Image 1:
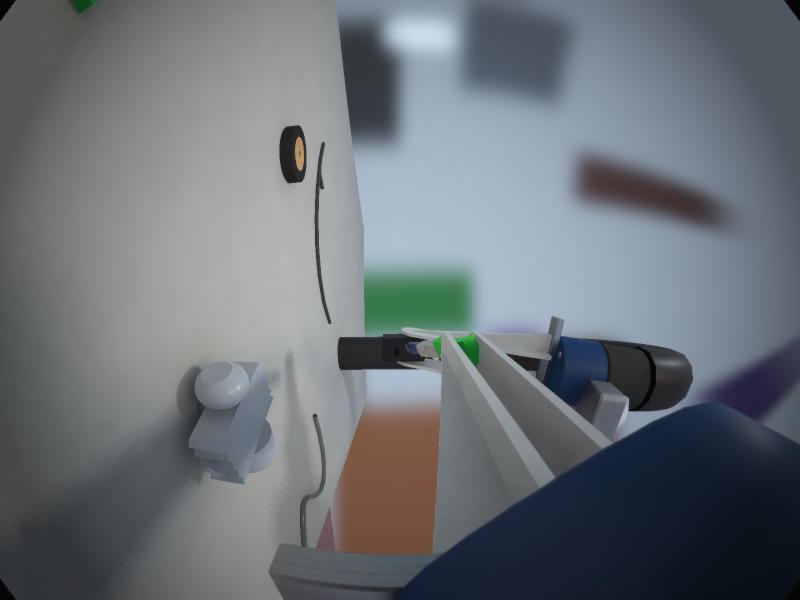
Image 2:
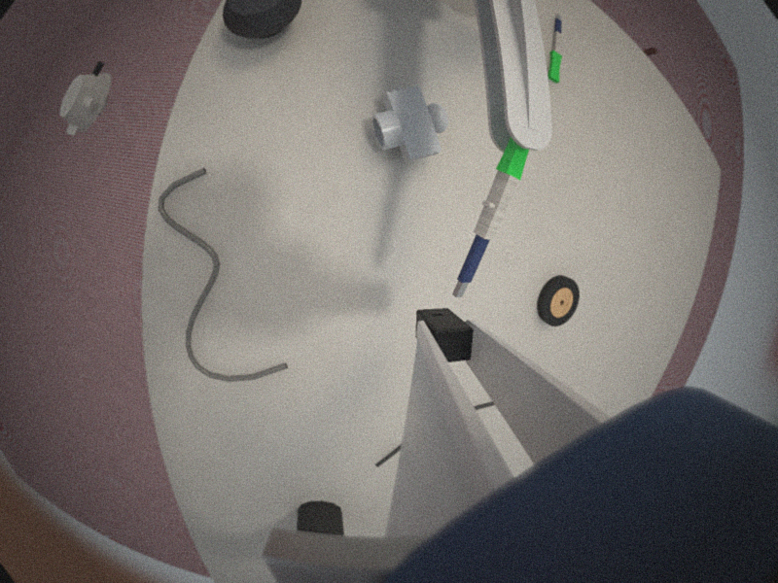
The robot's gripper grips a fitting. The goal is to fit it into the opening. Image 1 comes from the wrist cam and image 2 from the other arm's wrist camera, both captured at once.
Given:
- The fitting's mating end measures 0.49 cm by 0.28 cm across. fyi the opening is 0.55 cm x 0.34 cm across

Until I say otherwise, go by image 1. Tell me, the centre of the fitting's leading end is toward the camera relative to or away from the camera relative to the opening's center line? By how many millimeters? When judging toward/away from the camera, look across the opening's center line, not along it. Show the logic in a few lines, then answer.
Image 1: tip at [407, 347], opening at [396, 352]
Image 2: tip at [457, 295], opening at [437, 314]
Let g be the gap along the axis, d the offset away from image 1's camera, and s the offset to the right in image 1
s ≈ 7.8 mm
In image 1 it looks -3.6 mm out along the axis: 0.28 g + 0.96 d - 0.06 s = -3.6
In image 2 it looks 9.4 mm out along the axis: 0.95 g - 0.1 d - 0.29 s = 9.4
Solving: g = 11.6 mm, d = -6.6 mm
So: Toward, 6.6 mm
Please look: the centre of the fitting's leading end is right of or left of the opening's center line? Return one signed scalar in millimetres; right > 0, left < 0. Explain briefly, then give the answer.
Tip at [407, 347], opening at [396, 352]
Gap along the axis ≈ 11.6 mm
Pushed straight in, it lands at [407, 343]
Its miss has a component of 10.4 px right
Scale that way ≈ 1.33 px/mm
Offset = 10.4 / 1.33 = 7.8 mm
So: 7.8
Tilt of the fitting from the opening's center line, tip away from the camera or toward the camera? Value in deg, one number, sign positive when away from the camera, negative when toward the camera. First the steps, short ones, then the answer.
Tip at [407, 347]
50 mm back along its center line: [434, 348]
If it were straight, that would be at [409, 371]
The difference has a component of 20.7 px toward the camera
At about 1.71 px/mm, that's 20.7 / 1.71 = 12.1 mm
Its rear end leans asin(12.1 / 50) = 14° that way, so its tip points away from the camera
So: 14
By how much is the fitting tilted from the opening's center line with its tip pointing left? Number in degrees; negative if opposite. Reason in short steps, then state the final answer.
Tip at [407, 347]
50 mm back along its center line: [434, 348]
If it were straight, that would be at [409, 371]
The difference has a component of 25.3 px right
At about 1.8 px/mm, that's 25.3 / 1.8 = 14.1 mm
Its rear end leans asin(14.1 / 50) = 16° that way, so its tip points left
So: 16
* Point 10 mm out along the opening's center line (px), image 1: [396, 355]
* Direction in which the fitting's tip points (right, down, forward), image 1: [-0.27, 0.14, 0.95]
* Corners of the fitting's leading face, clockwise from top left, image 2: [451, 294], [458, 293], [462, 297], [455, 297]
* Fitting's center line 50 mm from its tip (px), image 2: [499, 196]
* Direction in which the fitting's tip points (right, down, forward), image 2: [-0.29, 0.84, 0.45]
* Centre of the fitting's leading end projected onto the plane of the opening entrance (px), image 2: [455, 319]
